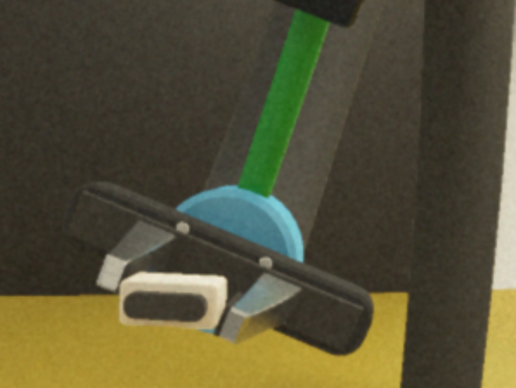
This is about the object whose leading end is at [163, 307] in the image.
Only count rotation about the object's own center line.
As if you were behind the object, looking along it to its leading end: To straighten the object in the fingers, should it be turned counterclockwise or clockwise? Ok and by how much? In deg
20° counterclockwise

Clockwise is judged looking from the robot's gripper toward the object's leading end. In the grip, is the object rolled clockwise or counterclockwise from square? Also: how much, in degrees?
20° clockwise

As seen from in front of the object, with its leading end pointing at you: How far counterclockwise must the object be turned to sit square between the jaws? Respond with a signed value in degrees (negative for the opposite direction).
-20

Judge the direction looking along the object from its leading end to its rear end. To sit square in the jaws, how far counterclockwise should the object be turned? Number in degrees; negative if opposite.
-20
